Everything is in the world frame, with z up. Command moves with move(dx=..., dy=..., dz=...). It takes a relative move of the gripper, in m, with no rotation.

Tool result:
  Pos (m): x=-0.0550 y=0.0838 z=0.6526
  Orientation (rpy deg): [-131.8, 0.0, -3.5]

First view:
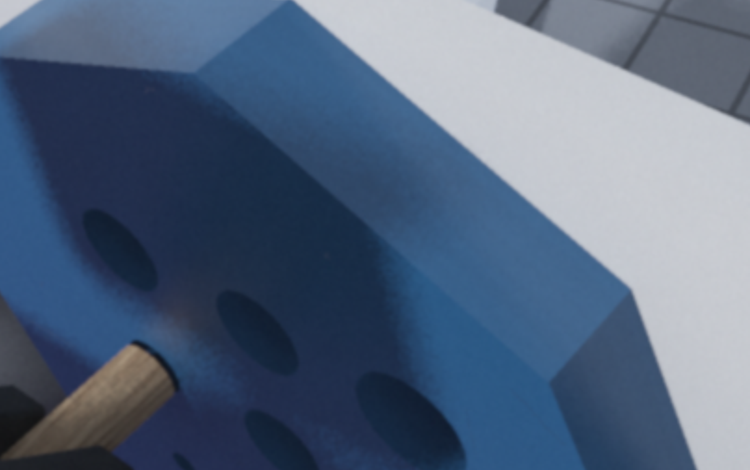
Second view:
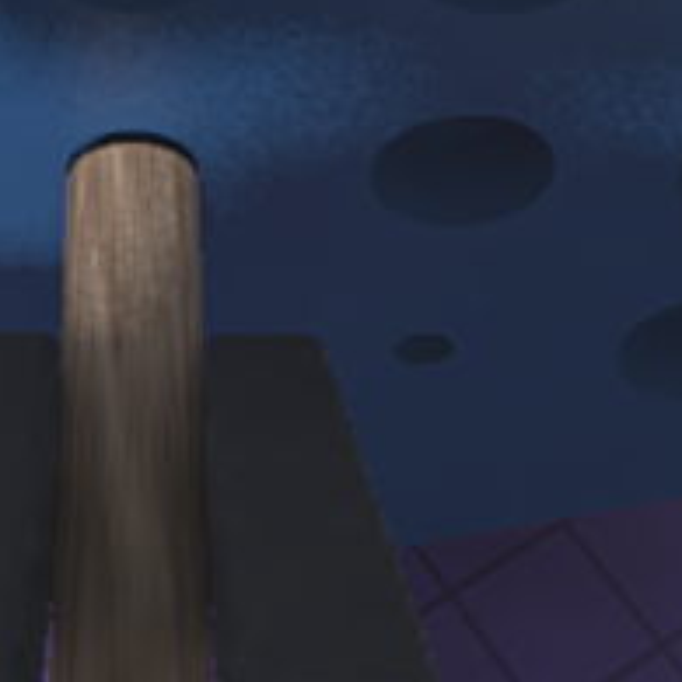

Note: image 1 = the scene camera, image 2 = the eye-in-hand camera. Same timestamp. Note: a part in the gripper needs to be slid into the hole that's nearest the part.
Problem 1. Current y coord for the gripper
0.0838 m
